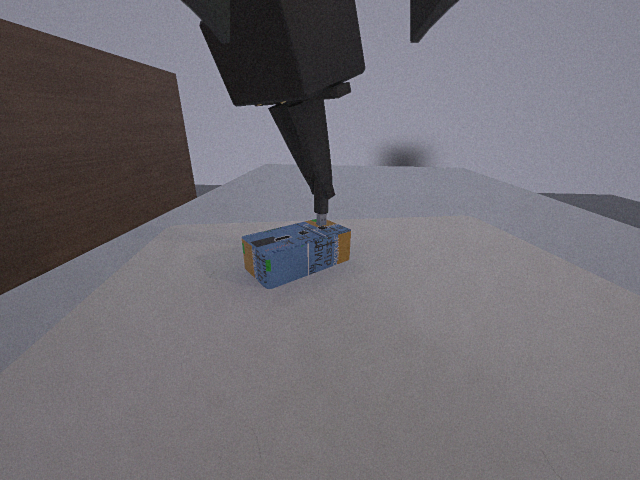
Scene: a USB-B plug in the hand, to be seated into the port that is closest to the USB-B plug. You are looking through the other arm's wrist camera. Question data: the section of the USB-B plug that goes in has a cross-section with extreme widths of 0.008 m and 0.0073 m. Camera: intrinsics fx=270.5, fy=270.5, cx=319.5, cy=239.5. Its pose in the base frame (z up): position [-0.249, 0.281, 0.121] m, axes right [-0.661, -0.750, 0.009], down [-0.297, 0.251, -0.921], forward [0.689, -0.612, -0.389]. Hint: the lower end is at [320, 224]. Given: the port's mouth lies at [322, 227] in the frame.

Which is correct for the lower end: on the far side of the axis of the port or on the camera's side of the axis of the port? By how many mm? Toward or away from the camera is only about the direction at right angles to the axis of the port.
Unclear from this view: probably between 8 mm to the camera's side and 5 mm to the far side. A closer look or another angle would help.
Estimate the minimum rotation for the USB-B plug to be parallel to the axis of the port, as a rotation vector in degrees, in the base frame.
[-1, 0, 0]
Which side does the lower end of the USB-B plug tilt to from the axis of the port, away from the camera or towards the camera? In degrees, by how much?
1 degree towards
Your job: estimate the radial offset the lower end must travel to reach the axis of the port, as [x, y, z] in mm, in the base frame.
[-0.4, -1.8, 0.0]
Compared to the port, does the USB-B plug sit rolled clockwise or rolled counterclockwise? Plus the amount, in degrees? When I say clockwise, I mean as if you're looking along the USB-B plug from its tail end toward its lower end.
Unclear from this view: probably between 47 degrees clockwise and 9 degrees counterclockwise. I'd look again from closer, or from another side.
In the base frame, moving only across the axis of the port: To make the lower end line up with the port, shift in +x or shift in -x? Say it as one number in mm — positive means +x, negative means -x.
0
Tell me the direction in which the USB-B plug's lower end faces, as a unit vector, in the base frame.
[0.00, 0.01, -1.00]
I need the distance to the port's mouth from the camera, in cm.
26.2 cm
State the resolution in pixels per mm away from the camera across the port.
0.4
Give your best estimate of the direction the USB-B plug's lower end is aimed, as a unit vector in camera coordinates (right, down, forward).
[-0.01, 0.92, 0.38]
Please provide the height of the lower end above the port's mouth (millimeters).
4
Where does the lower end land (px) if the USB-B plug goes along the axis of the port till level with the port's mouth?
[320, 228]
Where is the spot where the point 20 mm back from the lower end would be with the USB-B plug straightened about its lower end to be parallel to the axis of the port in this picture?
[321, 204]
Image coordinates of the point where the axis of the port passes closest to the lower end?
[322, 224]
